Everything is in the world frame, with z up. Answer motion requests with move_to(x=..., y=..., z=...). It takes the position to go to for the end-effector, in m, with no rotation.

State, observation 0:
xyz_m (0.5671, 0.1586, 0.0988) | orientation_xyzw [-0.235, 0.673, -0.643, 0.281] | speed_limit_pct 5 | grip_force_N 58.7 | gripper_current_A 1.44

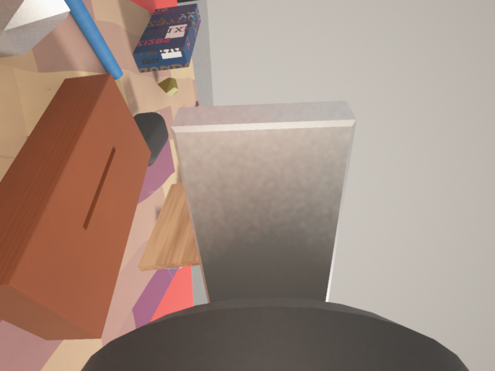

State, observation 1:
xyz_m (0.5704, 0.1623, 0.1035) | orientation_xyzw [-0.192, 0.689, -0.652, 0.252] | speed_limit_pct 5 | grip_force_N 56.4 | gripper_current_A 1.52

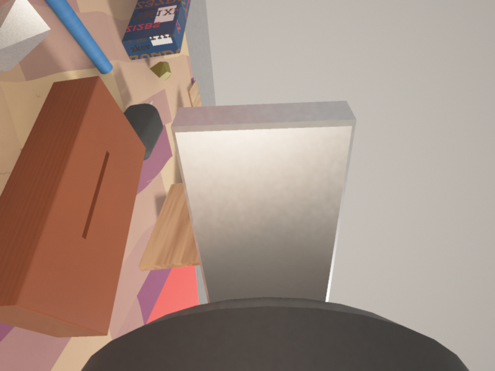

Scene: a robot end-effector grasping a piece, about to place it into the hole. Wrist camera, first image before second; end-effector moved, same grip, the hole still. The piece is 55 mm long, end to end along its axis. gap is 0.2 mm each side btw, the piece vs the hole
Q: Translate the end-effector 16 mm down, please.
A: move_to(x=0.5704, y=0.1623, z=0.0875)
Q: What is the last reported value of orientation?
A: [-0.192, 0.689, -0.652, 0.252]
